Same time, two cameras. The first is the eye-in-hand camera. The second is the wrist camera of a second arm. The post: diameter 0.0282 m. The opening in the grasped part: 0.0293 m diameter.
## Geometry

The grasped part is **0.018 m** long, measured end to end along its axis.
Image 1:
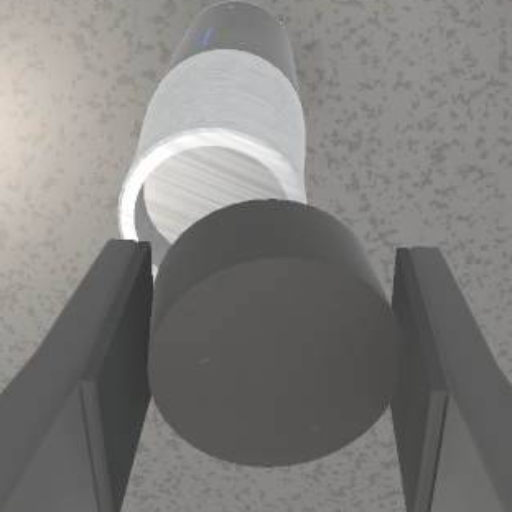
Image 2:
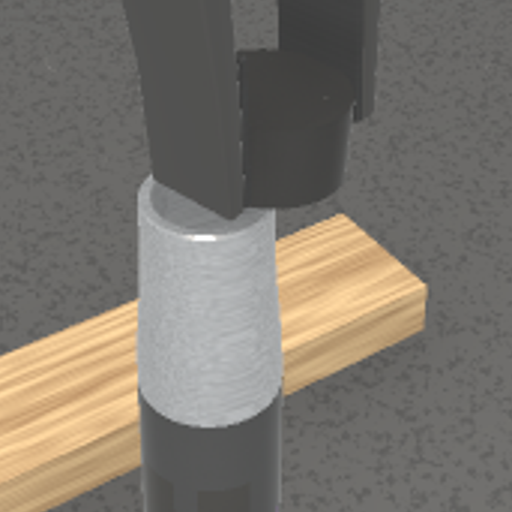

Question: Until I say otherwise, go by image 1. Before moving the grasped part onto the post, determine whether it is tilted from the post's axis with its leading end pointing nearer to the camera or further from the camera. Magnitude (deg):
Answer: 1° nearer

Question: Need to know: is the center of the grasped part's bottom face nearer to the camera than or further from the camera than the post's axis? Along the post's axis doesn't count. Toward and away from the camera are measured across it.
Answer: further

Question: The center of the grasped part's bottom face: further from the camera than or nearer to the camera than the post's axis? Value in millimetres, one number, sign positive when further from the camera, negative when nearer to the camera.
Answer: 9

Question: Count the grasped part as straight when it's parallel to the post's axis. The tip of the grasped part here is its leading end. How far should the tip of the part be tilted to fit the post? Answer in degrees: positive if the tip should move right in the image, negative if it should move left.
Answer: +5°

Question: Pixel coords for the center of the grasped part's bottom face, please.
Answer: (265, 301)

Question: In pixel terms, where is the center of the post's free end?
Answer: (212, 220)

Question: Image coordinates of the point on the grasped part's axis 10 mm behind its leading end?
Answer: (272, 338)

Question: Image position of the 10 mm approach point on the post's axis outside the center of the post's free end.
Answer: (208, 250)

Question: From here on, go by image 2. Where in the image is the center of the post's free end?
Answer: (206, 194)

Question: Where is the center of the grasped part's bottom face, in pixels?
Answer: (266, 164)

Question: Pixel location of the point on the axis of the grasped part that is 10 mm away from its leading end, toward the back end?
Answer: (270, 121)

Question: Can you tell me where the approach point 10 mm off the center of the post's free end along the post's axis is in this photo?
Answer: (206, 153)

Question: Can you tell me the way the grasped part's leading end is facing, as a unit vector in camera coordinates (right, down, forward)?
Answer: [-0.06, 0.89, 0.45]

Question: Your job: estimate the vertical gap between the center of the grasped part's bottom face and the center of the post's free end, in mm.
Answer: 7

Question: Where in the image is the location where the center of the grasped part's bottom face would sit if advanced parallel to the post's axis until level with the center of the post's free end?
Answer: (266, 195)

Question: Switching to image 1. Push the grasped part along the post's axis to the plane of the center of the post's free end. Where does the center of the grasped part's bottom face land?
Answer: (265, 277)

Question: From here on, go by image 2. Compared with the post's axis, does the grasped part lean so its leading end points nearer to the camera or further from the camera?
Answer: nearer

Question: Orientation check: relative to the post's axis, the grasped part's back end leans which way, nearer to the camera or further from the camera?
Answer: further
